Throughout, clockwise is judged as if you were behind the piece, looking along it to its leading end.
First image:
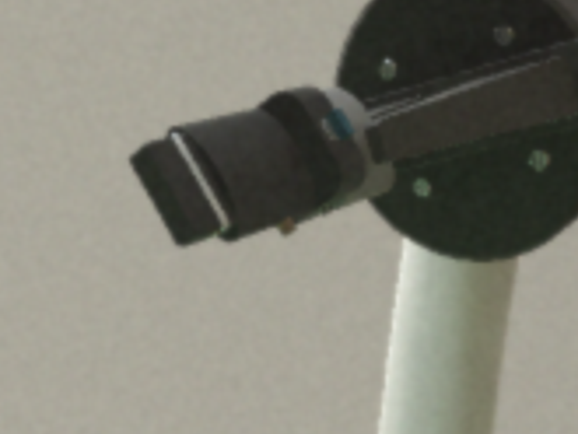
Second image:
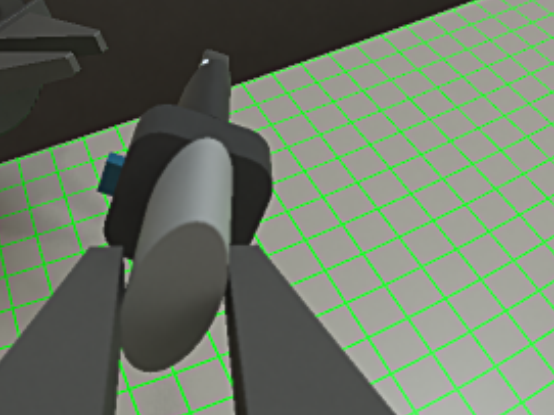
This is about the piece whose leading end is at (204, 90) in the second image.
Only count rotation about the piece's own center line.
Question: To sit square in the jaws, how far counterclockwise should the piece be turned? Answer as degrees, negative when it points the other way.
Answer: 18

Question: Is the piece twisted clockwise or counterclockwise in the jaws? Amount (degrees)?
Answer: Clockwise, 18°
